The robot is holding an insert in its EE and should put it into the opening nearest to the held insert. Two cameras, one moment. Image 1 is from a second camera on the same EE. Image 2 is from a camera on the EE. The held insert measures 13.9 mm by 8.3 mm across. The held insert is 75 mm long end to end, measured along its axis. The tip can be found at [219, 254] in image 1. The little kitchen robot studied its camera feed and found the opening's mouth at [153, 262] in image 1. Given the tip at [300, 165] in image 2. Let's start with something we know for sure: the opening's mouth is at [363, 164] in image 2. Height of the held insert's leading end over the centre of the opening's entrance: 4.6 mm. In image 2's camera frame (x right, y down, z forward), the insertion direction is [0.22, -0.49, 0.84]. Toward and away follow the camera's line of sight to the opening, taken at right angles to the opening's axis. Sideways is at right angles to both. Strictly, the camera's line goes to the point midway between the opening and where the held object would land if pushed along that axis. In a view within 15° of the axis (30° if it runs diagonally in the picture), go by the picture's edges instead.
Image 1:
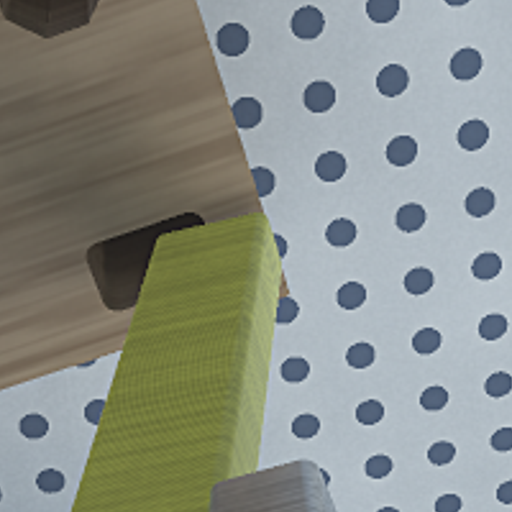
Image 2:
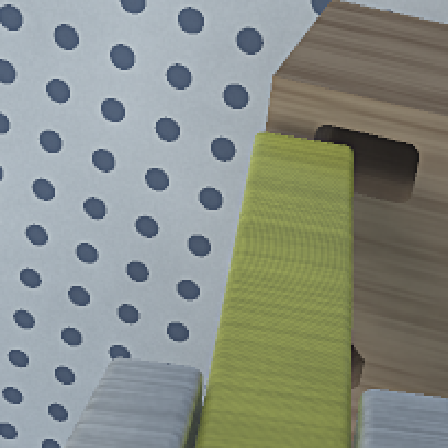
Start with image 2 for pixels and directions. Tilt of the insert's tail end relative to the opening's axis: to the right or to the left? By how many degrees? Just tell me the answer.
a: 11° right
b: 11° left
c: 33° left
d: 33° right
a
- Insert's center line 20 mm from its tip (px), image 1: [201, 337]
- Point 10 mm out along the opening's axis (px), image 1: [157, 295]
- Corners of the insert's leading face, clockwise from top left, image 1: [153, 236], [266, 210], [284, 272], [174, 296]
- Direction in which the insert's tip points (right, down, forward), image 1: [0.11, -0.52, 0.85]
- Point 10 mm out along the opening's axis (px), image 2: [349, 194]
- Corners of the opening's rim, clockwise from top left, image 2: [317, 121], [422, 146], [409, 206], [307, 181]
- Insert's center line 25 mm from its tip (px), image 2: [291, 257]
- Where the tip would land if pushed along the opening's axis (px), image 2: [308, 152]
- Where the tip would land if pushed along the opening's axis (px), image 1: [215, 240]
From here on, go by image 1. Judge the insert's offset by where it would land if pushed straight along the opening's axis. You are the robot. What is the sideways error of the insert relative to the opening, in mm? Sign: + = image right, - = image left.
+8.0 mm
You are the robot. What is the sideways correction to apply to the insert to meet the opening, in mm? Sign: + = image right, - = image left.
-8.0 mm
